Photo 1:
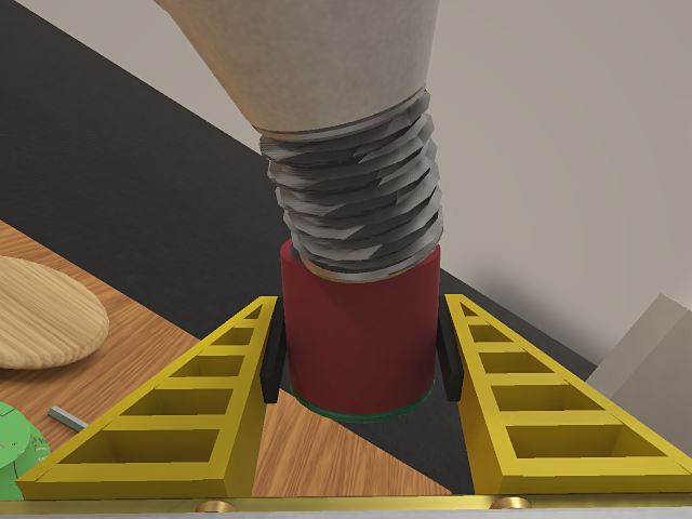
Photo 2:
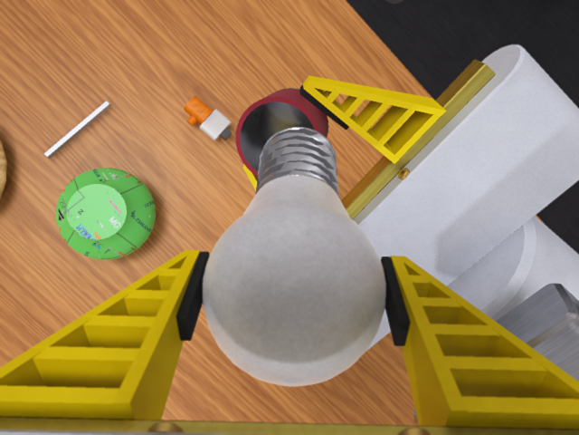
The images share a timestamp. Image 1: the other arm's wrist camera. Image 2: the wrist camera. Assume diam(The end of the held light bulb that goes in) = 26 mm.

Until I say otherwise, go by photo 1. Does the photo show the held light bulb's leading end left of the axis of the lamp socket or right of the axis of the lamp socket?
right
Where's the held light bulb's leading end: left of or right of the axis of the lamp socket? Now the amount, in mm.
1.9 mm right
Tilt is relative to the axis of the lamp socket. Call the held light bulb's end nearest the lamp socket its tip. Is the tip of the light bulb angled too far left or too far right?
Too far right
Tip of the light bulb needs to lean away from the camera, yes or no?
No
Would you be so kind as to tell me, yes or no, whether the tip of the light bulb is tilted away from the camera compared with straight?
Yes
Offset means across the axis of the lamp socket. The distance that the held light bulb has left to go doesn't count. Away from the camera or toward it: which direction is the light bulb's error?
Toward the camera.
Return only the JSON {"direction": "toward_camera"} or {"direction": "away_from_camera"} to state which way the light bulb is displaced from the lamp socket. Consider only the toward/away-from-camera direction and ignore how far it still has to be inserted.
{"direction": "toward_camera"}
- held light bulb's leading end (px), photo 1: [370, 236]
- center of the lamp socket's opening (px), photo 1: [360, 246]
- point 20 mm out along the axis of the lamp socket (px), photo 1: [359, 139]
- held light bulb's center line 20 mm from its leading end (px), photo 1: [344, 128]
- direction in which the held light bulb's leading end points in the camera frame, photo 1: [0.20, 0.77, 0.61]
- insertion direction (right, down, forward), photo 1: [0.01, 0.94, 0.33]
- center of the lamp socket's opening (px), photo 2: [277, 141]
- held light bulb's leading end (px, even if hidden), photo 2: [298, 157]
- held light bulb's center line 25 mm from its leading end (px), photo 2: [296, 207]
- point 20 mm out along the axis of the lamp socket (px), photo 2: [264, 156]
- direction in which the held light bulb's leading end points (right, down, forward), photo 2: [0.01, -0.69, 0.72]
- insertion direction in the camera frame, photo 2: [0.15, -0.39, 0.91]
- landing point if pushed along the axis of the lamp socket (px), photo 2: [300, 154]
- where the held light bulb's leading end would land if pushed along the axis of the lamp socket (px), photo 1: [370, 261]
